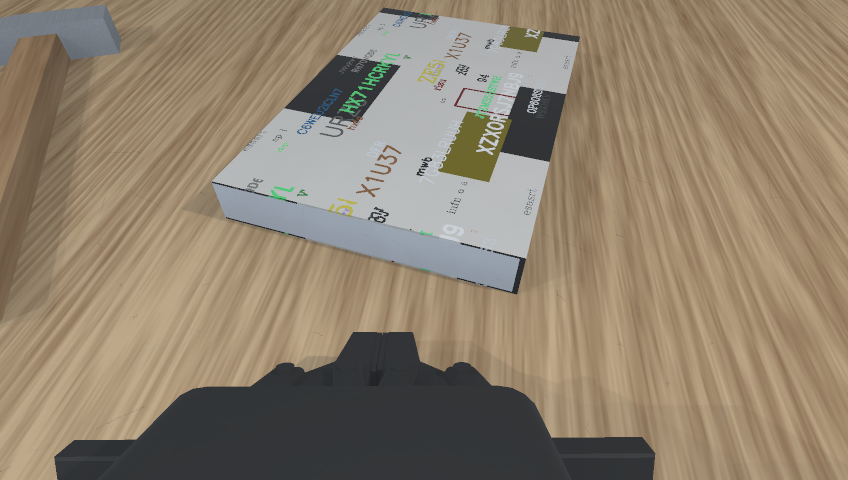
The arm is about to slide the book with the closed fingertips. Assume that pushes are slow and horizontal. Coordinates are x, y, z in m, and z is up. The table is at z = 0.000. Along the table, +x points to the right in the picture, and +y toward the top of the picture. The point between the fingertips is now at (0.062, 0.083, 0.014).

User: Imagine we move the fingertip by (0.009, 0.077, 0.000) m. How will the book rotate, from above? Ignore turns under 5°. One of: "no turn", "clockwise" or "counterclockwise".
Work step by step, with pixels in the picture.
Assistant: The push goes from (383, 355) to (415, 192).
In the picture, it goes mostly up.
The center of mass is at (432, 112). Projected to the push's height, it's at (432, 106).
The push's line passes through the center of mass.
Pushing up, through the center of mass, slides it with almost no turn.
Answer: no turn

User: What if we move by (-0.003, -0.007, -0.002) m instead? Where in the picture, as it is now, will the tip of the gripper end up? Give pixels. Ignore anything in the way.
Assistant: (371, 379)

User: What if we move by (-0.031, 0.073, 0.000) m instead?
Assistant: (319, 197)

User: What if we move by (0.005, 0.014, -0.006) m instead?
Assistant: (400, 327)
